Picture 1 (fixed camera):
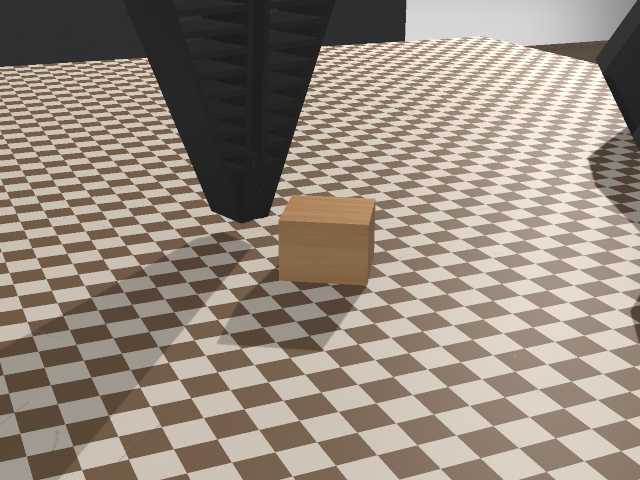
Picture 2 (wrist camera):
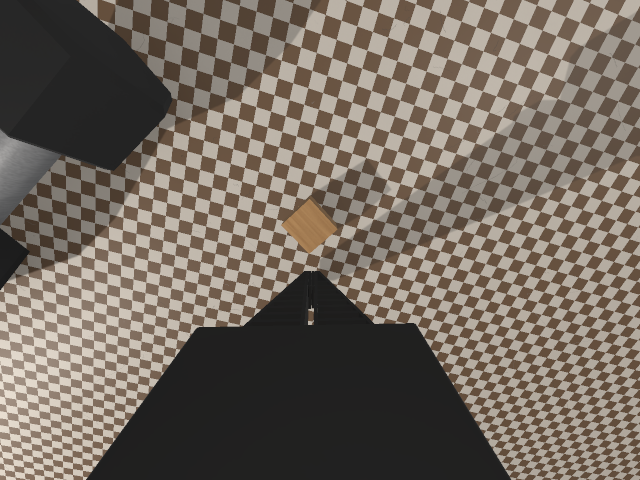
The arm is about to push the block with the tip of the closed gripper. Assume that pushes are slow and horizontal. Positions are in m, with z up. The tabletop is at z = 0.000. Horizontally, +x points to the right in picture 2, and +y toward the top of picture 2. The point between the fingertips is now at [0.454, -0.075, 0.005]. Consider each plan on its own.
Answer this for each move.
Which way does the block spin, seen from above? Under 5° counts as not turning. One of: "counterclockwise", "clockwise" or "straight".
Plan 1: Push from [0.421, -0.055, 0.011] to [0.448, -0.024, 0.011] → clockwise
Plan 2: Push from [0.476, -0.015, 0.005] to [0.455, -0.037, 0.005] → clockwise
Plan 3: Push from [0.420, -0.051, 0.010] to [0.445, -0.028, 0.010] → clockwise
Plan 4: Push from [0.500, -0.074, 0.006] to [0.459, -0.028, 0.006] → counterclockwise
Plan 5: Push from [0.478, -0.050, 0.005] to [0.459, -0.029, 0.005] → counterclockwise
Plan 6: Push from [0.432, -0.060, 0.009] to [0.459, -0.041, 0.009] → counterclockwise
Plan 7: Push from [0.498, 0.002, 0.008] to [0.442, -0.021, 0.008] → counterclockwise
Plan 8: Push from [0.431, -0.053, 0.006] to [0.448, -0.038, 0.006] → straight
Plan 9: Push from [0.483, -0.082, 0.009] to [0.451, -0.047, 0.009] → clockwise
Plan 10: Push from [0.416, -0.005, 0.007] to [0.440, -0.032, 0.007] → counterclockwise
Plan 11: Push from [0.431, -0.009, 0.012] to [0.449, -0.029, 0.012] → straight
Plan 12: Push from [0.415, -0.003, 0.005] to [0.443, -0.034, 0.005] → counterclockwise
